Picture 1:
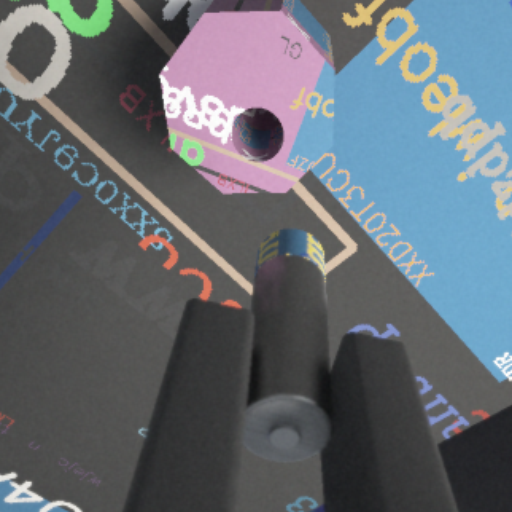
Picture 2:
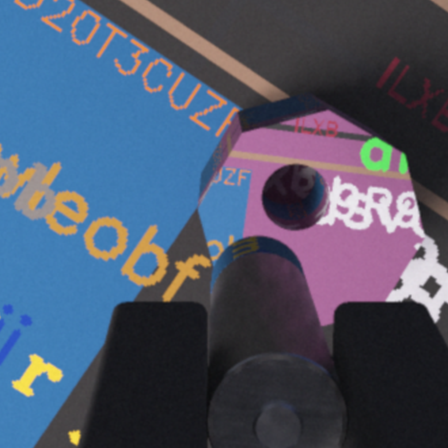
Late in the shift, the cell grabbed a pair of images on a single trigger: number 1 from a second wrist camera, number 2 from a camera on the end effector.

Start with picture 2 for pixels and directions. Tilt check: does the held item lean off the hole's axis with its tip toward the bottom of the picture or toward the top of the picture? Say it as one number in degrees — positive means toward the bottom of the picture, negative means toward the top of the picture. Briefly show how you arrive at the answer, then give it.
Tip at (257, 280)
50 mm back along its center line: (277, 422)
If it were straight, that would be at (280, 427)
The difference has a component of 4.8 px toward the top of the picture
At about 9.55 px/mm, that's 4.8 / 9.55 = 0.5 mm
Its back end leans asin(0.5 / 50) = 1° that way, so its tip points toward the bottom of the picture
Answer: 1
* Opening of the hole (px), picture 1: (257, 135)
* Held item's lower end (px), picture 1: (290, 259)
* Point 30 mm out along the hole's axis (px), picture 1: (250, 175)
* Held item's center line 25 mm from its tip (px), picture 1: (288, 330)
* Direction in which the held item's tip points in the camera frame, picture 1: [0.02, -0.67, 0.74]
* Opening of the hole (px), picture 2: (295, 197)
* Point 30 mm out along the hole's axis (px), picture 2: (309, 228)
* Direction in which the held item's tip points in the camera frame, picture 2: [0.00, -0.12, 0.99]
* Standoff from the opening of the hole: 66.4 mm
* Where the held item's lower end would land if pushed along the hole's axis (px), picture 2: (244, 194)
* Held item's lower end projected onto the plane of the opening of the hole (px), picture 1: (295, 147)
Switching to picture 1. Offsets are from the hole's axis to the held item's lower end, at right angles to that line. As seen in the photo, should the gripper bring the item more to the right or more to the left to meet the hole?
It should bring it more to the left.
